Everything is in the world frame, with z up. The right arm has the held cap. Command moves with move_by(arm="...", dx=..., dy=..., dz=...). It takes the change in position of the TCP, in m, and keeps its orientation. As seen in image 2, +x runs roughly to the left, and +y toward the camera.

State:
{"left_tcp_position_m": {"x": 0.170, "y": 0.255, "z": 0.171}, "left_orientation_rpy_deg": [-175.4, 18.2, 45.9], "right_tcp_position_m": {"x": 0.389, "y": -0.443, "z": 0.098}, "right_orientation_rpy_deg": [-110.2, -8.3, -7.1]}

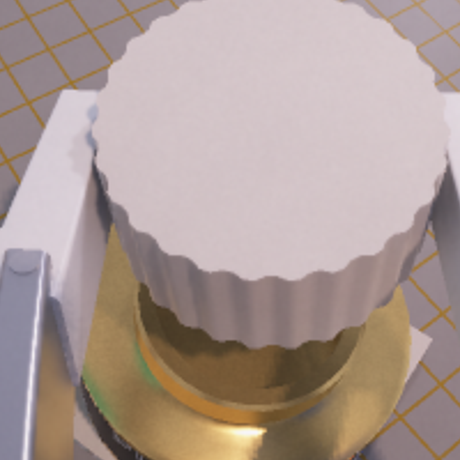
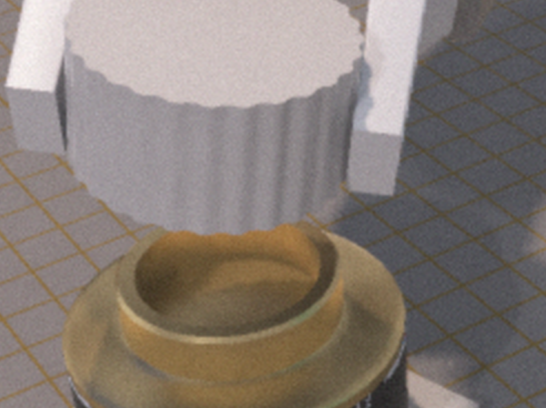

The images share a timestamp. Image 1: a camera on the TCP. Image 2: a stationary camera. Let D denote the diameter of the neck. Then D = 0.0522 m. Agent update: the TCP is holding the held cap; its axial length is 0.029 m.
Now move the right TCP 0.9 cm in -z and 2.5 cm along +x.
move_by(arm="right", dx=0.025, dy=0.000, dz=-0.009)
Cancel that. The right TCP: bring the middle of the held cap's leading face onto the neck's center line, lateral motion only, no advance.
move_by(arm="right", dx=0.000, dy=-0.005, dz=0.000)
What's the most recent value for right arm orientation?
[-110.2, -8.3, -7.1]
